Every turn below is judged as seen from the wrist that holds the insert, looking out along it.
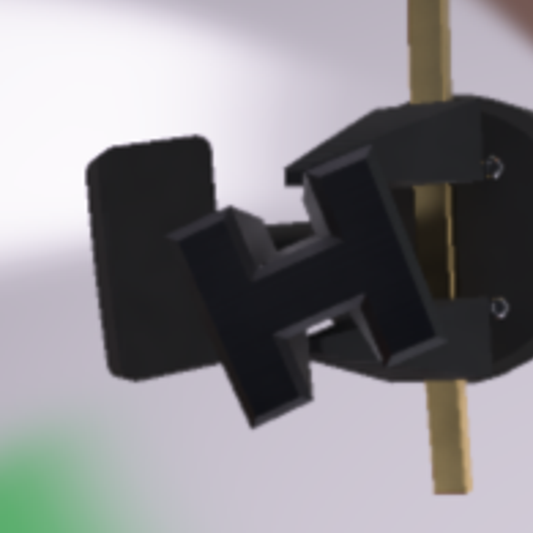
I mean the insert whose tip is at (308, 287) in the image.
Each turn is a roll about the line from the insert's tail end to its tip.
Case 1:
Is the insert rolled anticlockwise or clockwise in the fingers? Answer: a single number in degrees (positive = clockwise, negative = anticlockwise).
18
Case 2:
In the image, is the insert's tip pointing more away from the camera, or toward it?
Toward
